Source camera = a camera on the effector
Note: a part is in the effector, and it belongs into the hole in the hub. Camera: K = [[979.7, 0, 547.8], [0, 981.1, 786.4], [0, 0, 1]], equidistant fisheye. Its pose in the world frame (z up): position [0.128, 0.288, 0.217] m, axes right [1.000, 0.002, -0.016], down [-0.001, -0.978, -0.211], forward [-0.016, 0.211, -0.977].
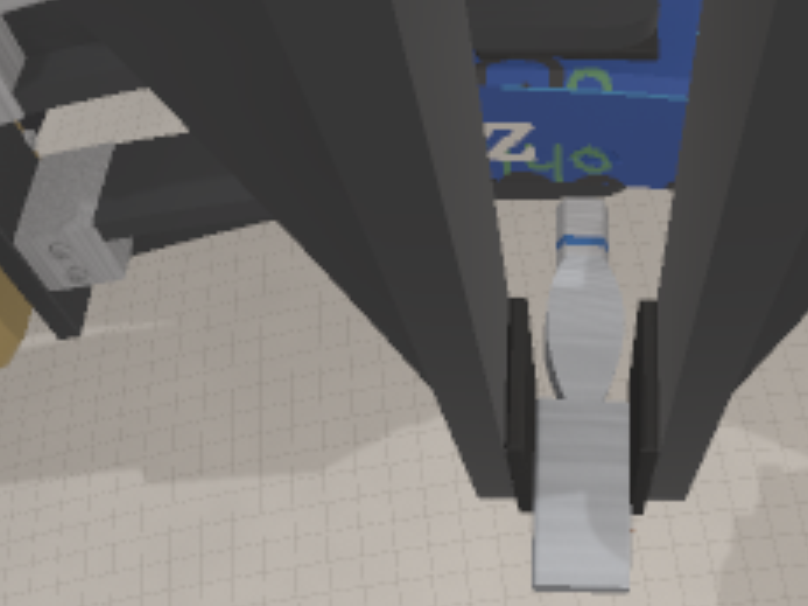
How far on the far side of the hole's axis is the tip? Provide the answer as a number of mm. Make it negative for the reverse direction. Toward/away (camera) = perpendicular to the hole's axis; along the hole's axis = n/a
-8.9

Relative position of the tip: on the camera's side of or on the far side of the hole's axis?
camera's side

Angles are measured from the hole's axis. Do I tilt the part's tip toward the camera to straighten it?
No.

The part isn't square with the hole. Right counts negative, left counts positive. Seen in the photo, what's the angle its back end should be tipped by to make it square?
4.4°

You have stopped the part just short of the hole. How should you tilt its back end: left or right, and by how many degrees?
Left, 4.4°

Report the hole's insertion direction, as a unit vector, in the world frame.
[0.09, 0.99, 0.10]

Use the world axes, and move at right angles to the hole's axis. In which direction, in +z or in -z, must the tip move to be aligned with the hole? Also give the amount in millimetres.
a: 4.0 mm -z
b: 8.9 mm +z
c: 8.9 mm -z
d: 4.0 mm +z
c

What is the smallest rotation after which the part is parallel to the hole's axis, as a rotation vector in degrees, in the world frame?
[-7, 1, -4]

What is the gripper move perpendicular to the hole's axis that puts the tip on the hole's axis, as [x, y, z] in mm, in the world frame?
[0.5, 0.8, -8.9]

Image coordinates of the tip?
[583, 202]

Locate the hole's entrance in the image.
[594, 155]

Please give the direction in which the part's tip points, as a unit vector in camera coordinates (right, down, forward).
[0.02, -1.00, -0.01]

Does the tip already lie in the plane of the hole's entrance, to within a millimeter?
no

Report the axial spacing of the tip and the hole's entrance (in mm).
17.8 mm

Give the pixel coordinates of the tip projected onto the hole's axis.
[586, 240]

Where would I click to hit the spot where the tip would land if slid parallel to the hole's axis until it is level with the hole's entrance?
[592, 116]
